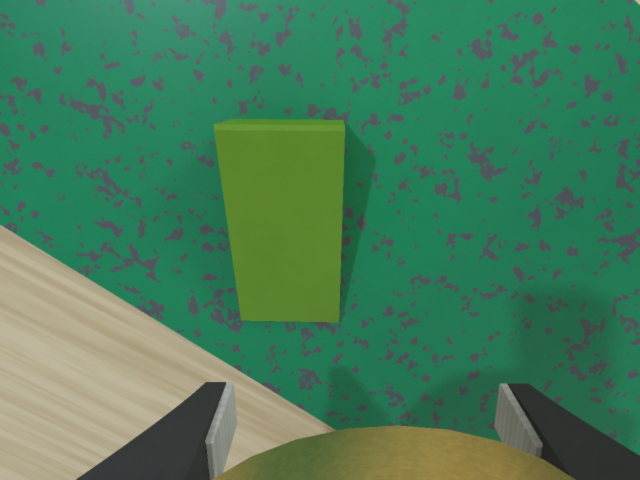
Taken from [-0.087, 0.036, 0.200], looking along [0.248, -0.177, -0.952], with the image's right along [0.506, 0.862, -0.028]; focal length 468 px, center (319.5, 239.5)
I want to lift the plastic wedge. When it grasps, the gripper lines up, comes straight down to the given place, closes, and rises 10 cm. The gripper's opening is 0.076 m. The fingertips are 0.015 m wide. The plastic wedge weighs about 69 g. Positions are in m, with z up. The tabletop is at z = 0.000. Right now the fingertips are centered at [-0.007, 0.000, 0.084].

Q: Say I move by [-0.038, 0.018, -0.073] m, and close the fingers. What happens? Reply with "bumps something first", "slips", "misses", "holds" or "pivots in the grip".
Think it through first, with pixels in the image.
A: Open fingertips: [256, 204] and [440, 203]
Their height above the table: 0.011 m
Way in: a finger hits the plastic wedge at [249, 195].
Answer: bumps something first

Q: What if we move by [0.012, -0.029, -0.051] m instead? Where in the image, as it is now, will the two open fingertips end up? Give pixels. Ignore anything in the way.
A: [219, 374] and [402, 375]

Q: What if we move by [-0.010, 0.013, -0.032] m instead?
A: [269, 308] and [488, 308]

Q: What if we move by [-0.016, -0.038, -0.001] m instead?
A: [103, 413] and [355, 415]

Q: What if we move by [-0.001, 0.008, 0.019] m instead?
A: [246, 431] and [550, 434]

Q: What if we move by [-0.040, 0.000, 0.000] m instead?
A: [155, 293] and [434, 293]

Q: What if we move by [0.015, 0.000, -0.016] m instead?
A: [270, 406] and [499, 408]
